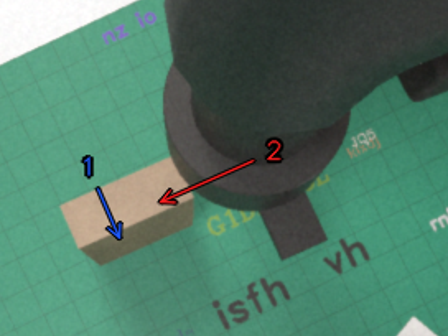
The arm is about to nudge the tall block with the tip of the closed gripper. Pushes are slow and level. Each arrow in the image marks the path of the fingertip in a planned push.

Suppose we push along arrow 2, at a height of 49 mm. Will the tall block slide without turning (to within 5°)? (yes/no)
yes
